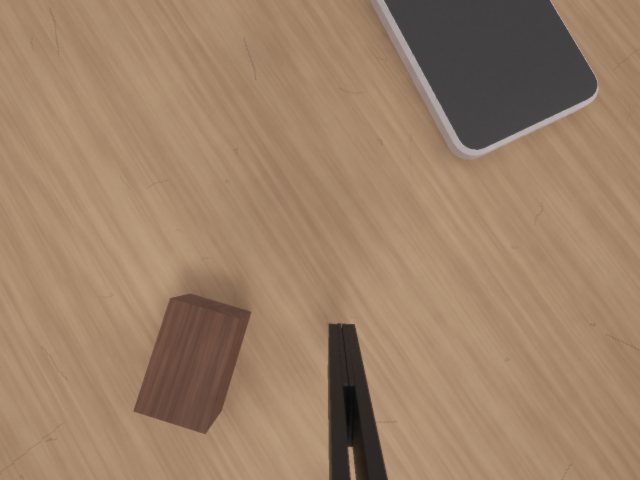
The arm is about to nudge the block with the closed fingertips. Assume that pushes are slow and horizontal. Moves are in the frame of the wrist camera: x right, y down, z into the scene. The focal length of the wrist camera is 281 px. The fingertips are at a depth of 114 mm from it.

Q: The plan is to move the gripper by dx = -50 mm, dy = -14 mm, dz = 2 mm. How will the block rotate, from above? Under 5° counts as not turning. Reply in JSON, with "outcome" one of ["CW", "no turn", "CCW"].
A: {"outcome": "CCW"}
